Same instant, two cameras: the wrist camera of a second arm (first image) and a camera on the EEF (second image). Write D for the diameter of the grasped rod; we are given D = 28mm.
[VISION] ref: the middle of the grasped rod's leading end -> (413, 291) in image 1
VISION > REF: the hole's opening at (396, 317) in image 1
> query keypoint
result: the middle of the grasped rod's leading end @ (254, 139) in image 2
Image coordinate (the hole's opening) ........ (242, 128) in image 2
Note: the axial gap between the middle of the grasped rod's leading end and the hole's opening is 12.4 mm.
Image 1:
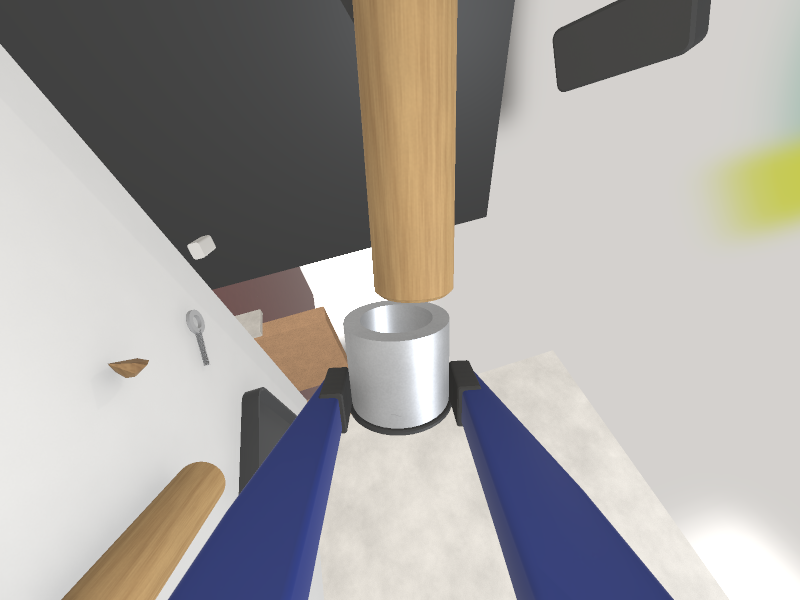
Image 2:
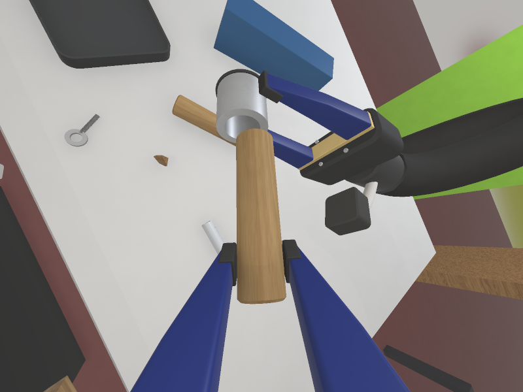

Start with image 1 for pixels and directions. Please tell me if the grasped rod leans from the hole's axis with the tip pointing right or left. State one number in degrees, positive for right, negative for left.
0.0
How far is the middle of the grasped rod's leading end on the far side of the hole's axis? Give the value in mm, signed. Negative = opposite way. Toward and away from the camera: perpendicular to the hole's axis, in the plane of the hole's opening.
-6.1
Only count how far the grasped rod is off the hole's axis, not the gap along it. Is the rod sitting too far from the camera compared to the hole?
No
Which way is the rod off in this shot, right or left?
It's off to the right.
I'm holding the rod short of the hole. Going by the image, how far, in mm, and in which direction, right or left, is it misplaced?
7.0 mm, right
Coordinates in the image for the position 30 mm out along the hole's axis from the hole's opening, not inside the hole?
(392, 239)
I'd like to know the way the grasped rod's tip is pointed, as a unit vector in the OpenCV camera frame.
[0.04, 0.94, 0.34]
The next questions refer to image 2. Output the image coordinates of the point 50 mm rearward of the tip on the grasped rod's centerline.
(257, 200)
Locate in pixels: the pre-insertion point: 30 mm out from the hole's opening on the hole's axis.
(243, 161)
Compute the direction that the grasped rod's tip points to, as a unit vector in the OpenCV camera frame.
[-0.05, -0.93, 0.36]
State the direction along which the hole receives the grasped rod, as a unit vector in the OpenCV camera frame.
[-0.05, -0.93, 0.36]
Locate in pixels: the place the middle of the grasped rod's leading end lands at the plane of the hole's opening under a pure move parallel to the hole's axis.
(253, 126)
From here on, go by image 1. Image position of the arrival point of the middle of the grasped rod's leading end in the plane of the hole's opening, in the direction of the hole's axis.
(414, 322)
